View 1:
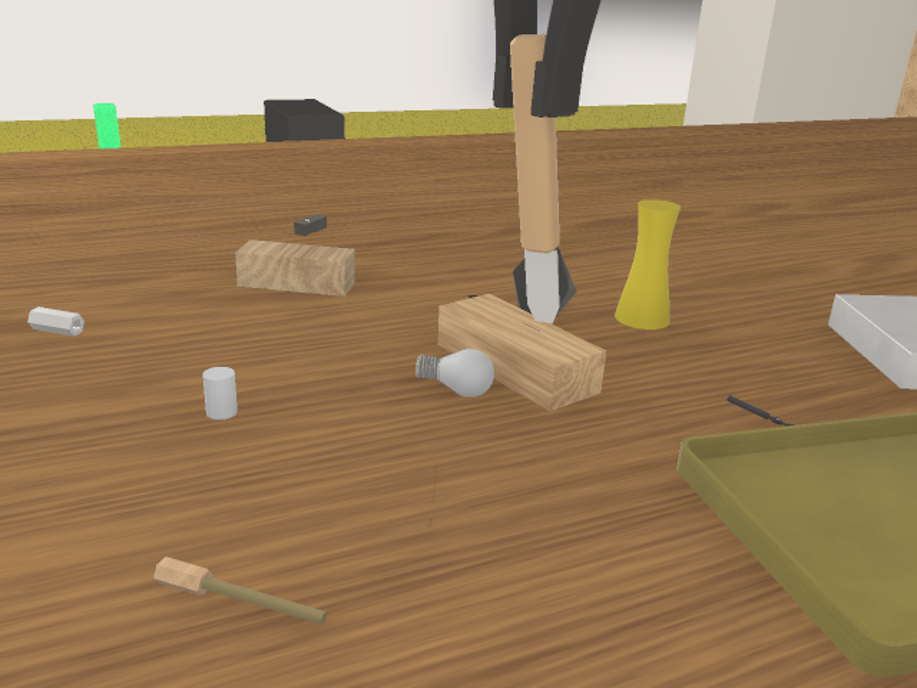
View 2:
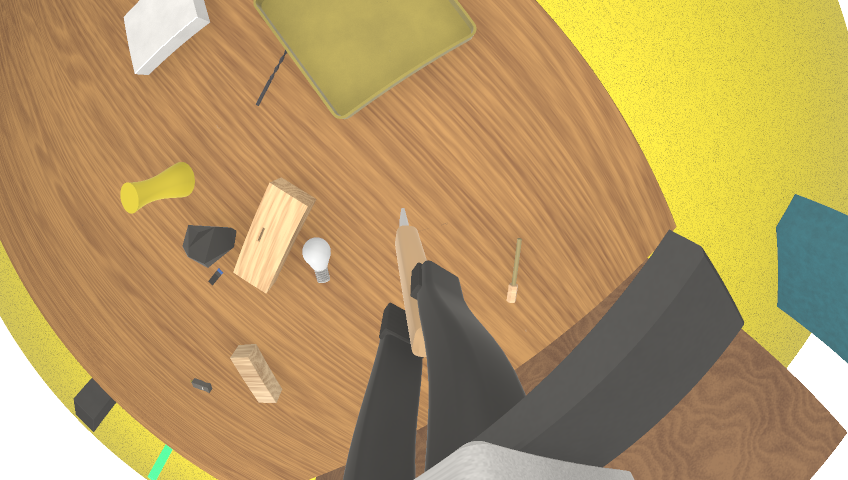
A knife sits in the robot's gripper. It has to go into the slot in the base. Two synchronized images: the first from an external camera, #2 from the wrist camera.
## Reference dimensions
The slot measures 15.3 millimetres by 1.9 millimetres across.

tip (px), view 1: [544, 321]
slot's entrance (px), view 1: [532, 326]
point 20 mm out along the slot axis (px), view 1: [534, 296]
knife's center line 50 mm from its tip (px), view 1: [539, 212]
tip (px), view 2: [400, 214]
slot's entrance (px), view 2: [260, 234]
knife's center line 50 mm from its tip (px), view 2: [409, 250]
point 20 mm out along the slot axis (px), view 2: [251, 242]
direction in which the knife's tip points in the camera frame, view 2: [-0.15, -0.44, 0.89]
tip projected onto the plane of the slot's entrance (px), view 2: [403, 194]
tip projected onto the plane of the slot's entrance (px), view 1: [532, 444]

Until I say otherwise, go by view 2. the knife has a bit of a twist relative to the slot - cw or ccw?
ccw

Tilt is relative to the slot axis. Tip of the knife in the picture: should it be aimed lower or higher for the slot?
lower

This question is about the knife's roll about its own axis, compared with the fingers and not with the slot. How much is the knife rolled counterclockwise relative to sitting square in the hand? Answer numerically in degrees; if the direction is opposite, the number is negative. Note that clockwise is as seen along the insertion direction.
+24

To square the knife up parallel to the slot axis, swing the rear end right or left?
left

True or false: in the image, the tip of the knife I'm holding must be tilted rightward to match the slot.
True

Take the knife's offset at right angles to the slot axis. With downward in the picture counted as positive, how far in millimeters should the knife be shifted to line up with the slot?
+34 mm

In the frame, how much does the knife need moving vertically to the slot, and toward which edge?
34 mm, toward the bottom edge
